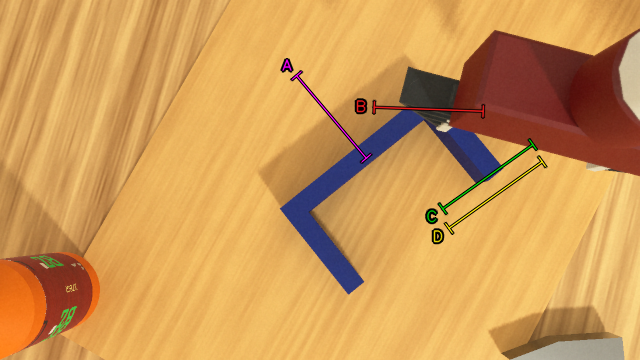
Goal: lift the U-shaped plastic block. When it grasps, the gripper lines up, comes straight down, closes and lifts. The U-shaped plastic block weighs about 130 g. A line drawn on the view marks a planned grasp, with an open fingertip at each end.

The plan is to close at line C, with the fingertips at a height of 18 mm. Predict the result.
It's held firmly, and lifts cleanly.
